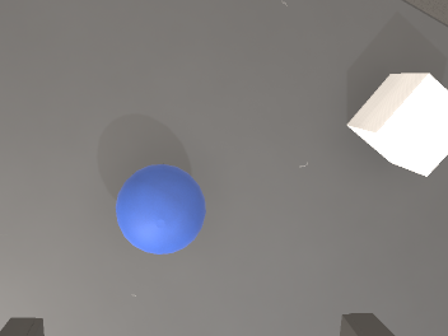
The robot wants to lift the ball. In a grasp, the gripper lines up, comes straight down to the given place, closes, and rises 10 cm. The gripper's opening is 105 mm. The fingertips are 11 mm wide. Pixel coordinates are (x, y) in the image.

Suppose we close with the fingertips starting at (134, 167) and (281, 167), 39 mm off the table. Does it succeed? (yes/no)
no
